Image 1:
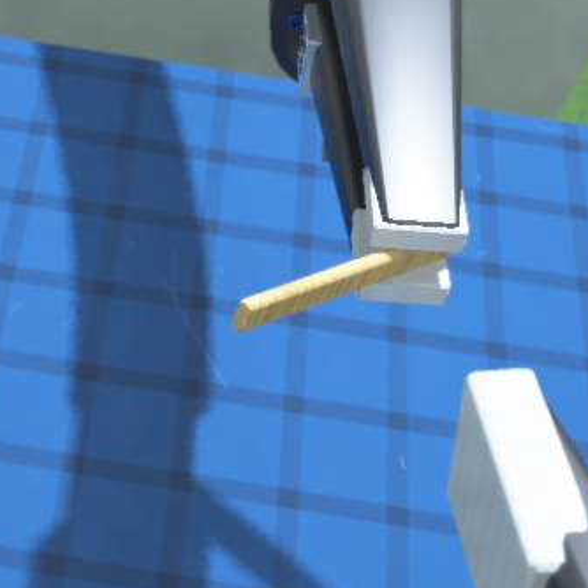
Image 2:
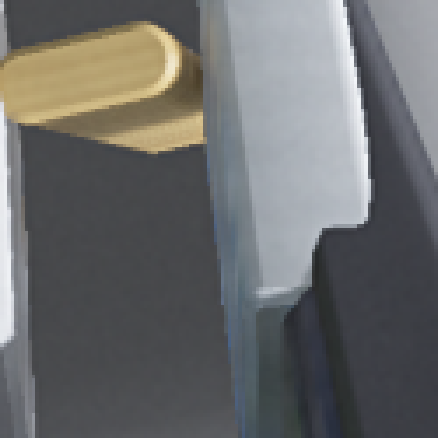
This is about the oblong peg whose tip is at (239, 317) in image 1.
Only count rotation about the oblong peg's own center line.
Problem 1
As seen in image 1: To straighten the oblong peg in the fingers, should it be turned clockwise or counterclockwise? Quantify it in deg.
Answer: 8 degrees counterclockwise
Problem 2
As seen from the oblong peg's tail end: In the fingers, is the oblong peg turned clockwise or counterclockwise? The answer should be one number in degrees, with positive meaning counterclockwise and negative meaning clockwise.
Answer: +8
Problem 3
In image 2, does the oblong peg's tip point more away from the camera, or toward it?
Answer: Away
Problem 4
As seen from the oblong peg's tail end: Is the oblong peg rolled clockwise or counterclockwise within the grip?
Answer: Counterclockwise
